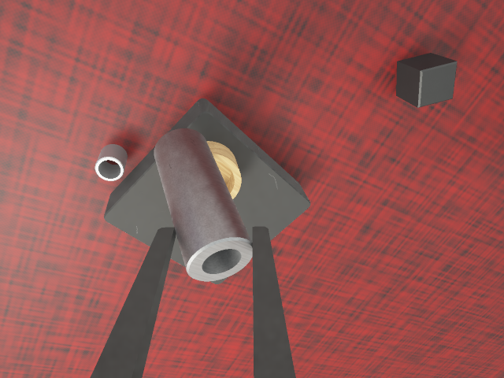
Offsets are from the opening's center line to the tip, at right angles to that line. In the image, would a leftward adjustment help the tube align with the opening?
No

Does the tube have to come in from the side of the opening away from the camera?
No

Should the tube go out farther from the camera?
Yes

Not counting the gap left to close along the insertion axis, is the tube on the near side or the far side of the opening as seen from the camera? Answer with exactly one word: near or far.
near

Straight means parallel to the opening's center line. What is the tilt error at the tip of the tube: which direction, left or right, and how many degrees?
Left, 10°

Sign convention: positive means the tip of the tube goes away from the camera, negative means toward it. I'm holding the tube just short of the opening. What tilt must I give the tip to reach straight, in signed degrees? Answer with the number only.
15

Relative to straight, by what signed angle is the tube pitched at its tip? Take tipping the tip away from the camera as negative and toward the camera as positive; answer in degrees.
+15°

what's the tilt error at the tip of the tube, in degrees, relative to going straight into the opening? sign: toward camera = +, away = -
+15°
